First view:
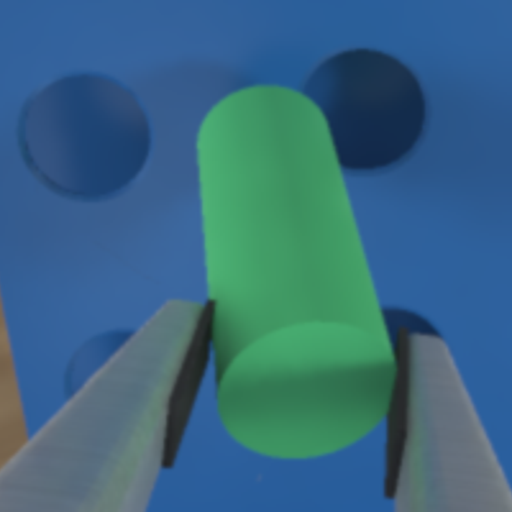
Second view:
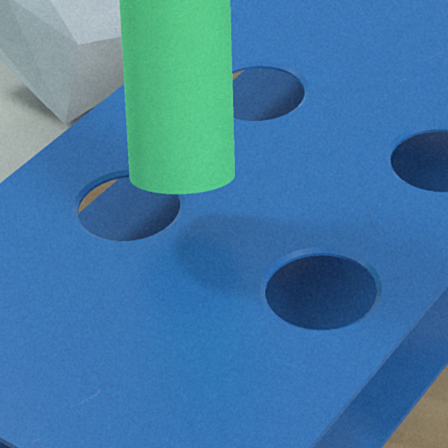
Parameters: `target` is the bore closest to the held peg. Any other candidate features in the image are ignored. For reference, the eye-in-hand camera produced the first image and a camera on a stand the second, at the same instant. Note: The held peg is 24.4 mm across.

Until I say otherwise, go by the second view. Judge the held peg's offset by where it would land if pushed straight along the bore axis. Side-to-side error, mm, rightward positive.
13.5 mm
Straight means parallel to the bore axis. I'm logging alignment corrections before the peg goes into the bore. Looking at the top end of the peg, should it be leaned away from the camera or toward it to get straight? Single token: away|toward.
toward
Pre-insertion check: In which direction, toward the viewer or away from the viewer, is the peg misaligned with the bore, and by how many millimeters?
Toward the viewer, 11.7 mm
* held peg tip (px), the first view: (264, 143)
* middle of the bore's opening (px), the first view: (362, 111)
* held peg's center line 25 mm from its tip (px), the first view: (278, 220)
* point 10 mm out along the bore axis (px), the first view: (360, 124)
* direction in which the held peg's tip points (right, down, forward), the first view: [-0.22, -0.48, 0.85]
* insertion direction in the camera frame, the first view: [-0.02, -0.23, 0.97]
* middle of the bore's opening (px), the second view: (128, 204)
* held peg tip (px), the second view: (182, 175)
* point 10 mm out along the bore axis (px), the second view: (124, 172)
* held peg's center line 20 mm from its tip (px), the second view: (178, 92)
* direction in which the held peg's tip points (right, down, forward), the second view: [0.03, 0.92, 0.39]
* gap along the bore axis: 16.2 mm
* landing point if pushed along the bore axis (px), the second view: (187, 228)
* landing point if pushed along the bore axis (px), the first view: (274, 121)
